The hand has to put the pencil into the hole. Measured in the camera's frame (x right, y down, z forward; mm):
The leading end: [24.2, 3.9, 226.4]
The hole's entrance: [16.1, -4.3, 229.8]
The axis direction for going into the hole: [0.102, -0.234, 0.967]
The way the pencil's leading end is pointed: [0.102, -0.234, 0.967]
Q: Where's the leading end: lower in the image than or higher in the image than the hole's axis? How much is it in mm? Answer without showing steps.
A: lower, 7.2 mm
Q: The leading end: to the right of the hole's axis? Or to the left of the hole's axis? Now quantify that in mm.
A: right, 8.6 mm
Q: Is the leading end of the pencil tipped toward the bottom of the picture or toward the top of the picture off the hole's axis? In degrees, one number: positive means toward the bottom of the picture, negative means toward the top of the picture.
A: 0
